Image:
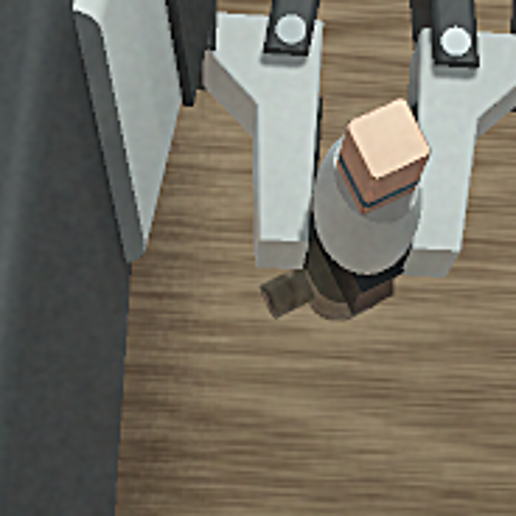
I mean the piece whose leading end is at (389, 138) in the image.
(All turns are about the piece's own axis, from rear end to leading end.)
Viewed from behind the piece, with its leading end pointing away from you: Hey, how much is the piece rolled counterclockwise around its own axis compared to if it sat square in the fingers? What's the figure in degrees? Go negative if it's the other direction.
-29
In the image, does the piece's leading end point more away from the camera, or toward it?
Toward
